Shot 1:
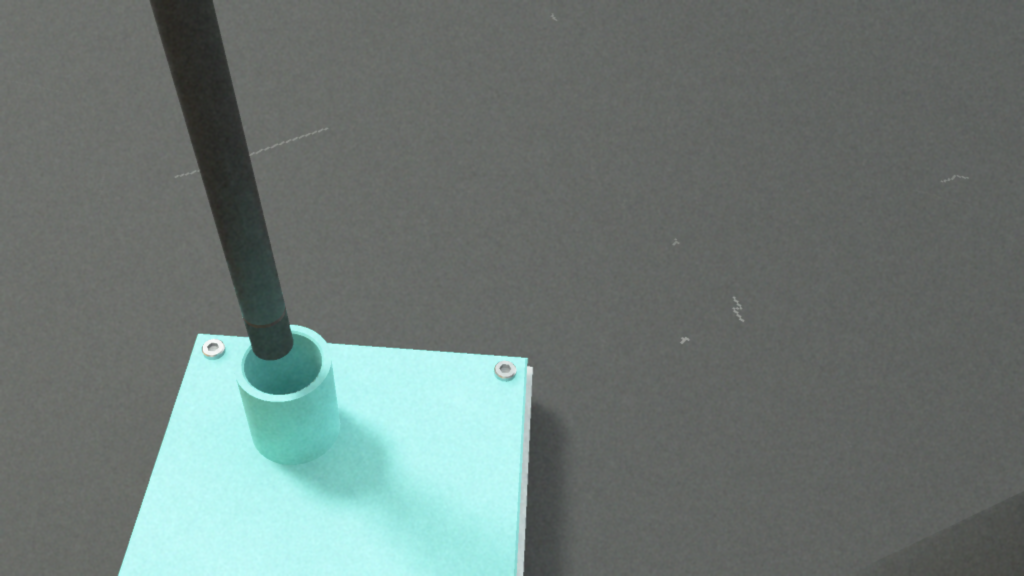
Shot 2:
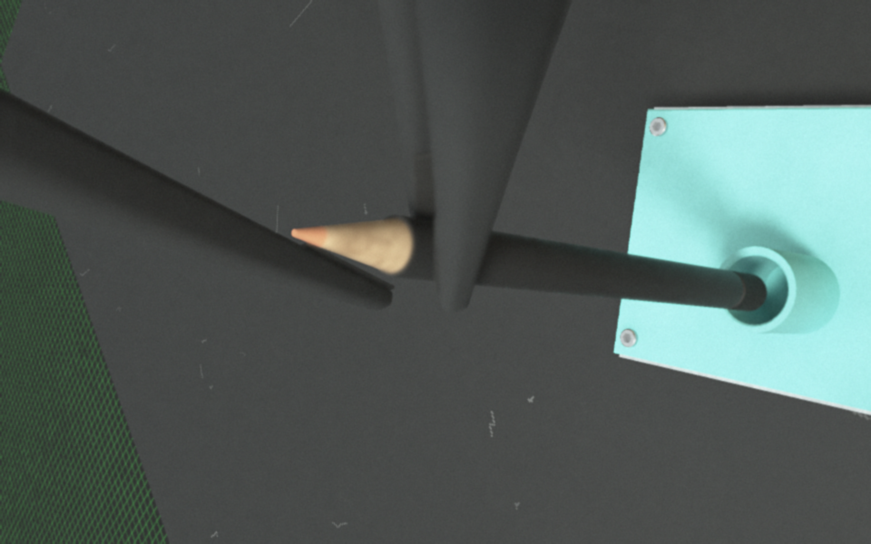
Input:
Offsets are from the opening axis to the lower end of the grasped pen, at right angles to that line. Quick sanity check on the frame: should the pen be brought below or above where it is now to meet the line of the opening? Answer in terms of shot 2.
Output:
Above
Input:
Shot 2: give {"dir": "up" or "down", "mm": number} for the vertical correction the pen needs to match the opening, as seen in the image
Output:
{"dir": "up", "mm": 0.8}
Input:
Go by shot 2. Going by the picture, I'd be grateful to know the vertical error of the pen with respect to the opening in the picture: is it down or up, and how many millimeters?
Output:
Down, 0.8 mm
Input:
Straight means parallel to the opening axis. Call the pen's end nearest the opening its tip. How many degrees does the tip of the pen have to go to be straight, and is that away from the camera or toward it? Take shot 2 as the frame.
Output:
2°, toward the camera
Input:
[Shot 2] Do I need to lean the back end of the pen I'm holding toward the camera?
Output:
No.
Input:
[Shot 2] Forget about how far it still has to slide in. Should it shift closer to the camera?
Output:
No
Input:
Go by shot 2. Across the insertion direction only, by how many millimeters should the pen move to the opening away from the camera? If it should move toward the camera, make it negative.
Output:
+1.6 mm
